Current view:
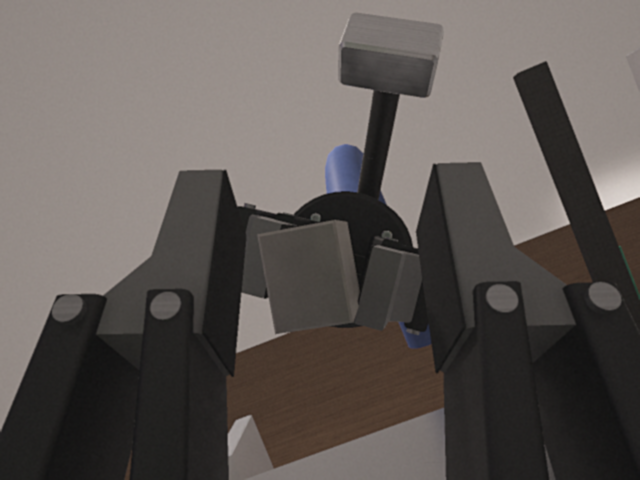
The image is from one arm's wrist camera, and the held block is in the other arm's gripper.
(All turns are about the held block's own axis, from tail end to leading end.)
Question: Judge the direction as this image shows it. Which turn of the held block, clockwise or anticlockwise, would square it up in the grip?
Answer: clockwise
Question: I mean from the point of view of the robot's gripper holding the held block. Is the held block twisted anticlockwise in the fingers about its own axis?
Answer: no
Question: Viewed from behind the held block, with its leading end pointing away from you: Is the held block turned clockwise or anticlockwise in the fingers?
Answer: clockwise
